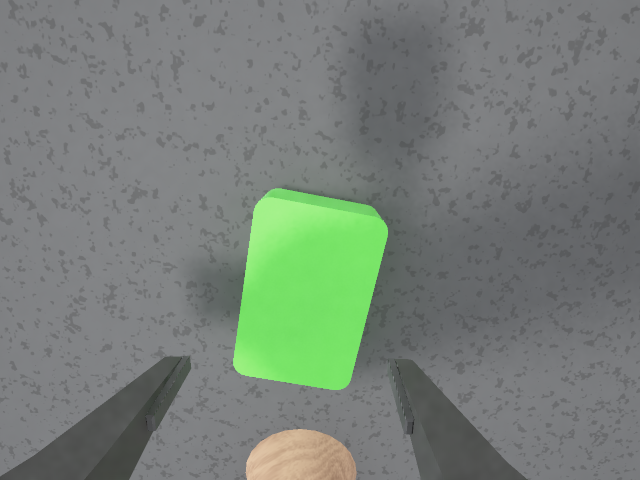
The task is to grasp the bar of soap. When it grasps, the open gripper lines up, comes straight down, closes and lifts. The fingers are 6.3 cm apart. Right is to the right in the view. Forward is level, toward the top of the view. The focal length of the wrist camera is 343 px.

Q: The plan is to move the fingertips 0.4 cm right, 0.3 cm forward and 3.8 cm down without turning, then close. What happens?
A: It's held firmly, and lifts cleanly.

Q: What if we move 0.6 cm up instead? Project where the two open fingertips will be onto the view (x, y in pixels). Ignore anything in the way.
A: [183, 375] and [390, 377]

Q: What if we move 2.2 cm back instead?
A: [198, 417] and [383, 419]

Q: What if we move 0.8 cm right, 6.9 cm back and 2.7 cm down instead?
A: [247, 453] and [385, 455]
